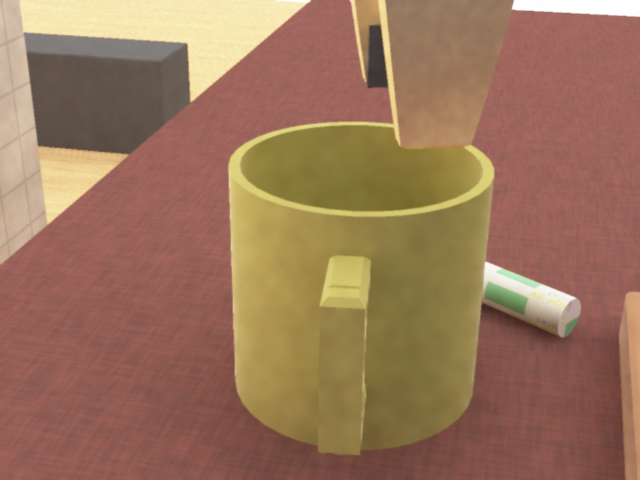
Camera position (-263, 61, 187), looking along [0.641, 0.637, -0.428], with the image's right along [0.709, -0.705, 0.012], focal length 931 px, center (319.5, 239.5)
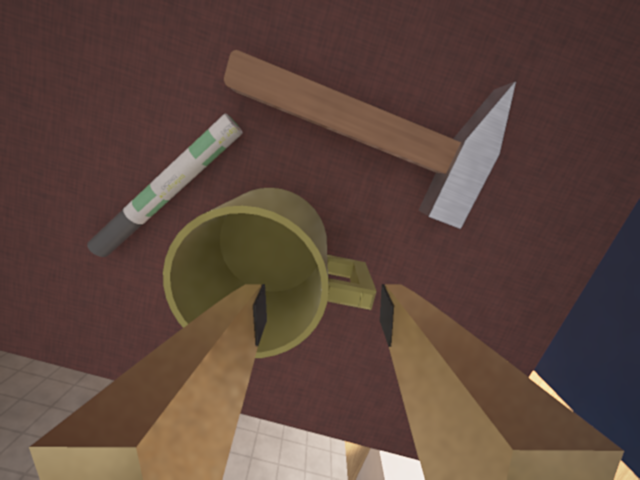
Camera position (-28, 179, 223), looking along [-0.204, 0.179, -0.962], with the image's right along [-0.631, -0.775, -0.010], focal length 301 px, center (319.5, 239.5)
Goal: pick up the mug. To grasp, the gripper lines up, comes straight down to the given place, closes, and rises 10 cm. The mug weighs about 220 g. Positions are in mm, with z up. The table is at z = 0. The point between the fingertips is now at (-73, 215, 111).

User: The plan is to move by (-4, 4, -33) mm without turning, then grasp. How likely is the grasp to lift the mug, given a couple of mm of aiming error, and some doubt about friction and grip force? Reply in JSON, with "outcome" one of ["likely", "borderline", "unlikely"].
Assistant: {"outcome": "borderline"}
